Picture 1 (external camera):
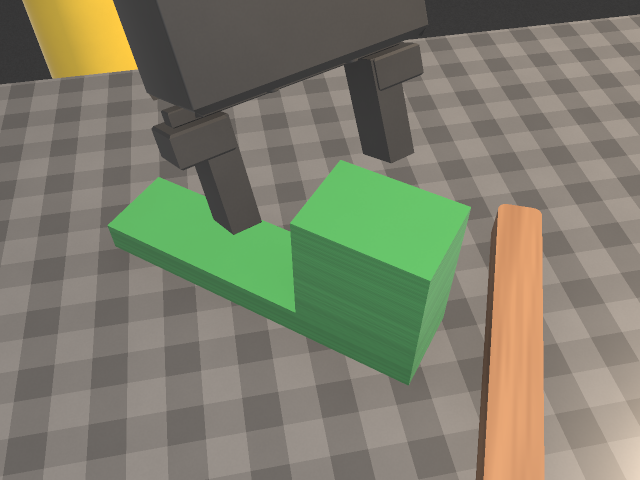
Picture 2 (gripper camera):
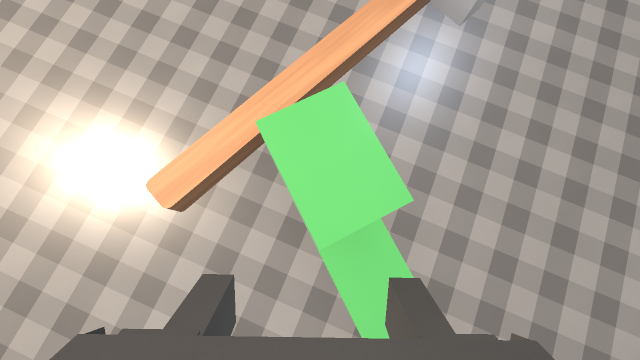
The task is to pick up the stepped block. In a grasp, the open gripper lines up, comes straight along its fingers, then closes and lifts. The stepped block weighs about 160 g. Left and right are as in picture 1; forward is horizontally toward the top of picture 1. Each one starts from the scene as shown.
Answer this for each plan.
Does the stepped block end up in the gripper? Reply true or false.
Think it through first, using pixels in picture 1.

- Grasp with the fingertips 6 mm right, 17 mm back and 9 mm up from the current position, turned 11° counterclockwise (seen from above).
Open fingertips: (269, 241) and (384, 163)
Their height above the table: 45 mm
Way in: clear.
The fingers overlap it by 15 mm from their tips.
They meet a corner or a slope.
That's too steep for friction to hold.
Answer: false

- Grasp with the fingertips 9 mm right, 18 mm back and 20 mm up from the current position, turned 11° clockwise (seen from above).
Open fingertips: (259, 202) and (411, 160)
Their height above the table: 56 mm
Way in: clear.
The fingers overlap it by 10 mm from their tips.
They meet a corner or a slope.
That's too steep for friction to hold.
Answer: false
